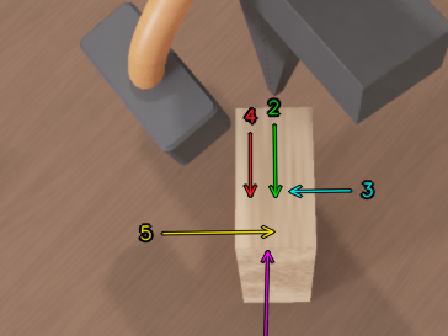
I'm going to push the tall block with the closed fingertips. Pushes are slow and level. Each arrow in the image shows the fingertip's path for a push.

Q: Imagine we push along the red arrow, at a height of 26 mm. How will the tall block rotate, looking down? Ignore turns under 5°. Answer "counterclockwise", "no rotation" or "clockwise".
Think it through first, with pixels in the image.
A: The push goes from (250, 133) to (250, 195).
In the image, it goes mostly down.
The center of mass is at (275, 211). Projected to the push's height, it's at (275, 224).
The push's line passes left of the center of mass.
Pushing down, left of the center of mass, turns it counterclockwise.
Answer: counterclockwise
